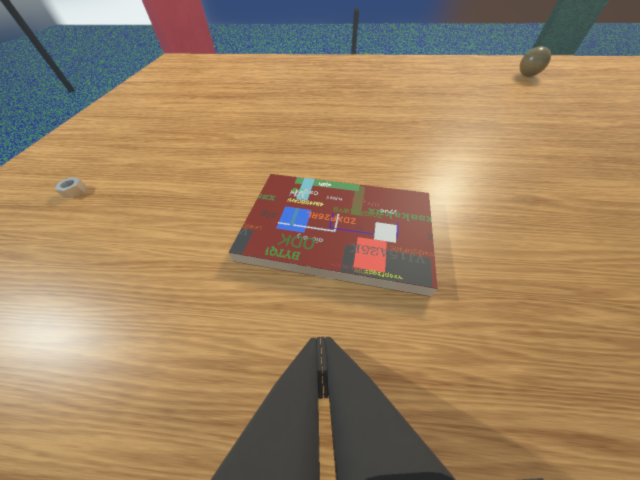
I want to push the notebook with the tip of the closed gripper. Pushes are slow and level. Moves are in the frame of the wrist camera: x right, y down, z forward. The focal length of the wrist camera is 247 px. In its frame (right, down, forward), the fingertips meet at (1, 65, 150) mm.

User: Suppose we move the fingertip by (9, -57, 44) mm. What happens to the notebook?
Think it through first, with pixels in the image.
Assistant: The push goes from (321, 347) to (332, 250).
In the image, it goes mostly up.
The center of mass is at (337, 225).
The push's line passes through the center of mass.
Pushing up, through the center of mass, slides it with almost no turn.
Answer: It slides along with almost no turn.

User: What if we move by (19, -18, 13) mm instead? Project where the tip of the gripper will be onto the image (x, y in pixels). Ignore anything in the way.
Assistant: (349, 312)
